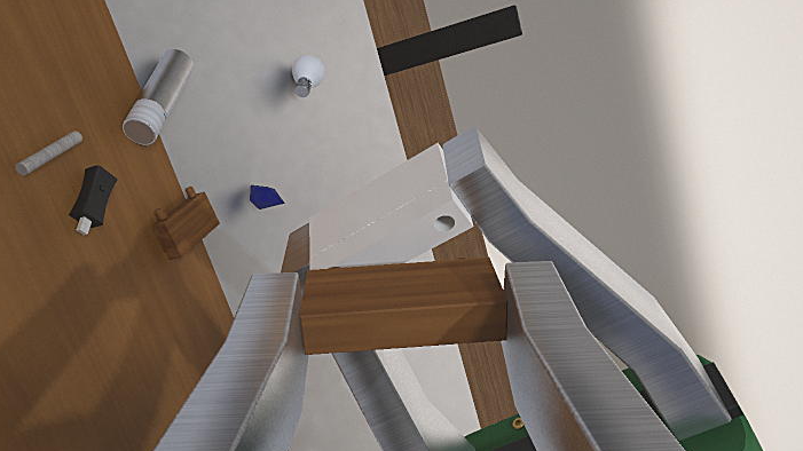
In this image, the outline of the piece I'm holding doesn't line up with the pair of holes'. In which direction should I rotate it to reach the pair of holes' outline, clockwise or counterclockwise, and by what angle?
Counterclockwise, 31°.

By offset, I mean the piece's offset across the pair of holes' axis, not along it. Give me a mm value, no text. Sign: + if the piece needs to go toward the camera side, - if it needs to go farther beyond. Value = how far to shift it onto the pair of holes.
4.9

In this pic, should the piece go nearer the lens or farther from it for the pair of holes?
Nearer

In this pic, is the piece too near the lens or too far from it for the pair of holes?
Too far

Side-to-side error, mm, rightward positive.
1.5 mm

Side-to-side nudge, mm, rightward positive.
-1.5 mm

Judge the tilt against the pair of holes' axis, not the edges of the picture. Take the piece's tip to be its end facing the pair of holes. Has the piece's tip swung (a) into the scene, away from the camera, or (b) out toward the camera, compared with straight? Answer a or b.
a

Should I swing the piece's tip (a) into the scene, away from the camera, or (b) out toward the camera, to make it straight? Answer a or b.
b
